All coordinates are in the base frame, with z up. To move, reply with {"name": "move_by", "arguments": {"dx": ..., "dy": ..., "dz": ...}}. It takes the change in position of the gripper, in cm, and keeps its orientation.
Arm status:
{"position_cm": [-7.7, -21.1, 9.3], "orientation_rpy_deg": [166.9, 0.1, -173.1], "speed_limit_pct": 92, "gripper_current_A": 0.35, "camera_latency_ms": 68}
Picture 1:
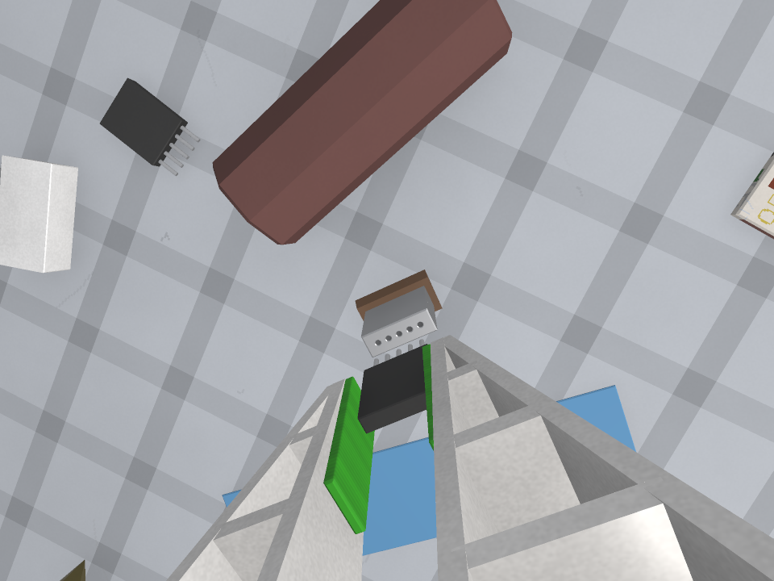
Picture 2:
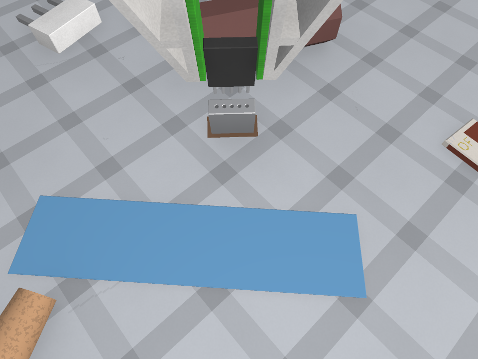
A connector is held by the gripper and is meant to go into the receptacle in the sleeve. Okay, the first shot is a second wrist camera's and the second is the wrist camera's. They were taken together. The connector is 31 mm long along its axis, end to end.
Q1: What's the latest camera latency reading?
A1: 68 ms
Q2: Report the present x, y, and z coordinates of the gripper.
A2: [-7.7, -21.1, 9.3]
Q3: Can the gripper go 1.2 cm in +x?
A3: {"name": "move_by", "arguments": {"dx": 1.2, "dy": 0.0, "dz": 0.0}}
